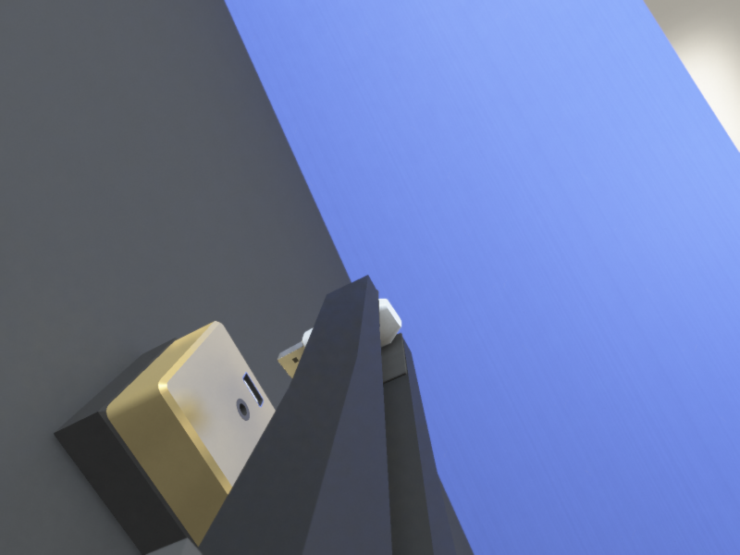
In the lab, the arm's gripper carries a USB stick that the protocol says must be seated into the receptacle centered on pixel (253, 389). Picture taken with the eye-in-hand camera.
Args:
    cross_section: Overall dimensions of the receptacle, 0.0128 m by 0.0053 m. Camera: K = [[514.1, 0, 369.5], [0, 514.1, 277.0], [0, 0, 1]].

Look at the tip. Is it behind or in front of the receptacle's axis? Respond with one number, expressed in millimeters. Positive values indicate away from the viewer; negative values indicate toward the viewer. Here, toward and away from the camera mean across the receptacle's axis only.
-8.5

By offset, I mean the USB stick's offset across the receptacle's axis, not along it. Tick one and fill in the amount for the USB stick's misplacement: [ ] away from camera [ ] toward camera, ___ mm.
Toward camera, 8.5 mm

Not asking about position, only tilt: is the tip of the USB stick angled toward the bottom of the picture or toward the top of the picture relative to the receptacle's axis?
down

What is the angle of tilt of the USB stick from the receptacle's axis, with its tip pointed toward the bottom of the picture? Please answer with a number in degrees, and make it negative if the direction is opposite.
+2

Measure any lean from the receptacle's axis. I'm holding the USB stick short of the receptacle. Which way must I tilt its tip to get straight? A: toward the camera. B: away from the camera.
A

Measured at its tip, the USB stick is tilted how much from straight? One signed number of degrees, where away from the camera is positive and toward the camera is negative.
+7°

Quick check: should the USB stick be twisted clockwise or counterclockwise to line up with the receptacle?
clockwise

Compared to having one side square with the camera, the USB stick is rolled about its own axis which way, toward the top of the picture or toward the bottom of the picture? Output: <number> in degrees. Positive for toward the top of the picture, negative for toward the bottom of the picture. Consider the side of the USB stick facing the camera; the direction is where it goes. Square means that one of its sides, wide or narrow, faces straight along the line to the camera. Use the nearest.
-24

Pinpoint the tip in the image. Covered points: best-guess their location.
(287, 369)

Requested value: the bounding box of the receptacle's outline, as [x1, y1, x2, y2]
[242, 372, 263, 406]

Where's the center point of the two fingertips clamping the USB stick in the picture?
(369, 321)

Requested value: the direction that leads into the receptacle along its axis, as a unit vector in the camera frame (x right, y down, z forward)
[-0.89, 0.44, 0.13]

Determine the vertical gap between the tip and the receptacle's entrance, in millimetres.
18.8 mm

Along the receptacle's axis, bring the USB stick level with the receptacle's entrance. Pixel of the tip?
(242, 390)
